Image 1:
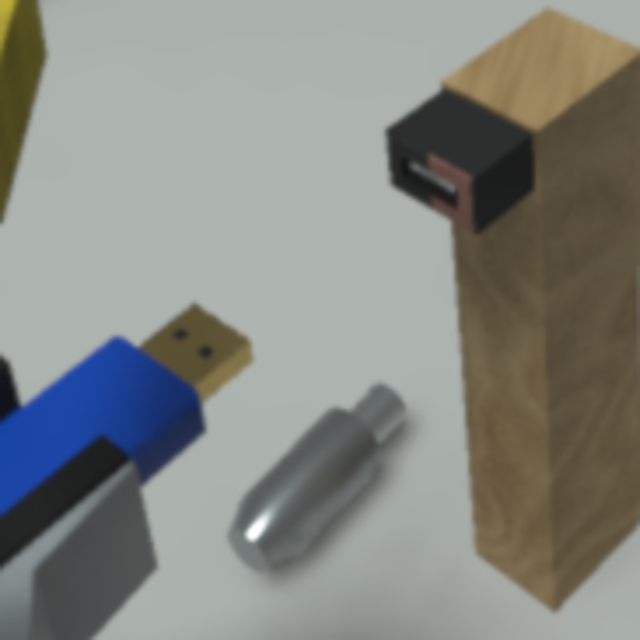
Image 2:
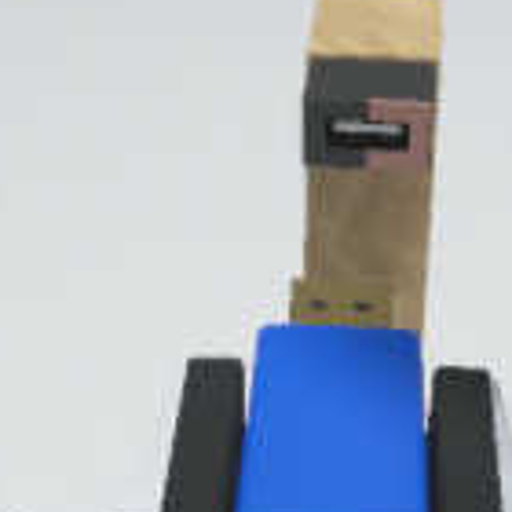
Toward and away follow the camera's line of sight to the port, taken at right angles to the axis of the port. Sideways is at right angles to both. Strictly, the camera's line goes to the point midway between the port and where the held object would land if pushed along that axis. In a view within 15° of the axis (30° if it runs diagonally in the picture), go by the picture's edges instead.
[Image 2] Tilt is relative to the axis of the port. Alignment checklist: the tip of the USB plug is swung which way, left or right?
left
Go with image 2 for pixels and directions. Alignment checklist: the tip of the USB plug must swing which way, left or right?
right
